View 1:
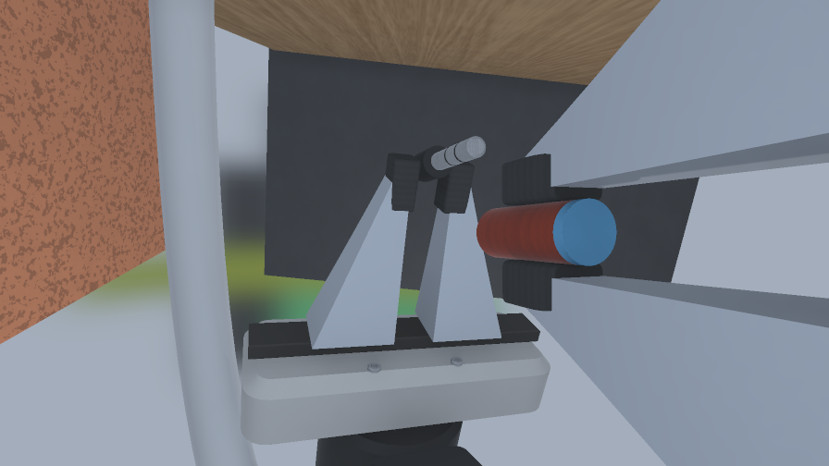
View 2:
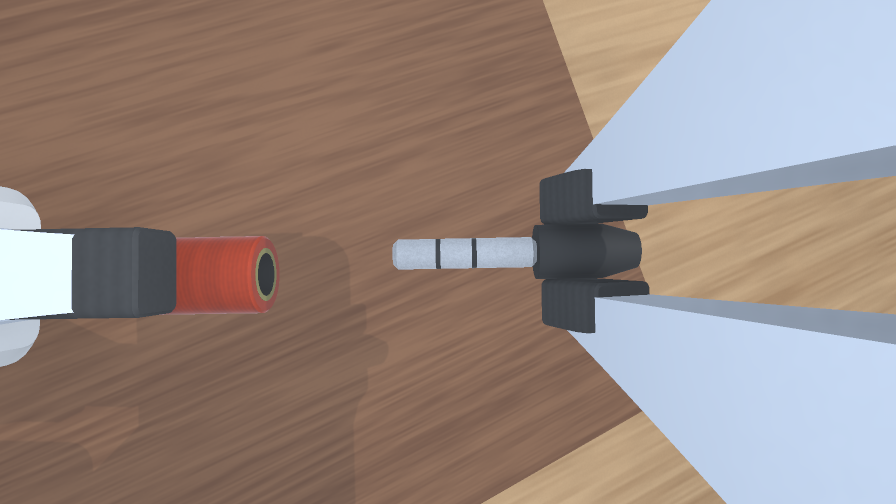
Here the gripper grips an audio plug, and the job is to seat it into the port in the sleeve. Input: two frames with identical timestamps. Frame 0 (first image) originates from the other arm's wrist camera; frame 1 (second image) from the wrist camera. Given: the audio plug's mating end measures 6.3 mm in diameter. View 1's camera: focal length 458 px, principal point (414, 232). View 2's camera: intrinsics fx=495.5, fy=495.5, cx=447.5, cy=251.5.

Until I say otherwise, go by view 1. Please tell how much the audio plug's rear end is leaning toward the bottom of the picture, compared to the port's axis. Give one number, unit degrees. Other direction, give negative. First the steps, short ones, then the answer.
Tip at (477, 146)
30 mm back along its center line: (438, 161)
If it were straight, that would be at (438, 161)
The difference has a component of 0.0 px toward the top of the picture
At about 2.85 px/mm, that's 0.0 / 2.85 = 0.0 mm
Its rear end leans asin(0.0 / 30) = 0° that way
=> 0
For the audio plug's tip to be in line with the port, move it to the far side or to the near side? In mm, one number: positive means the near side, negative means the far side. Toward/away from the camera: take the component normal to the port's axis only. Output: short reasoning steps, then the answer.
View 1: tip at (477, 146), port at (497, 232)
View 2: tip at (393, 254), port at (266, 274)
Let g be the gap along the axis, d the offset away from view 1's camera, and s the offset downward in view 1
s ≈ -24.0 mm
In view 1 it looks 5.5 mm out along the axis: 0.5 g - 0.85 d - 0.18 s = 5.5
In view 2 it looks 25.5 mm out along the axis: 0.93 g + 0.07 d - 0.36 s = 25.5
Solving: g = 17.5 mm, d = 8.9 mm
=> 8.9
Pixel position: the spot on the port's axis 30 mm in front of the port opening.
(449, 233)
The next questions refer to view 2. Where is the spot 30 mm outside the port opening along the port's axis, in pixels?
(451, 271)
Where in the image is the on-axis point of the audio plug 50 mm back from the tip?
(631, 250)
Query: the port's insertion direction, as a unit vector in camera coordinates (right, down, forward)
[-1.00, 0.02, 0.02]
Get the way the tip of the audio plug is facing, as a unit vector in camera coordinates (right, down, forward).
[-1.00, 0.02, 0.02]
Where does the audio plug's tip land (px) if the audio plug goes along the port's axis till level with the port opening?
(312, 256)
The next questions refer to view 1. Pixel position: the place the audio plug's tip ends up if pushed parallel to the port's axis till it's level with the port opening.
(509, 134)
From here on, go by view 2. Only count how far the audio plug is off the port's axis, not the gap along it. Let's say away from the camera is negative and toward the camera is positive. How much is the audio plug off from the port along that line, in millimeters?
-25.4 mm
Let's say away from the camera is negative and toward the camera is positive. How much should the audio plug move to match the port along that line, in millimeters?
+25.4 mm
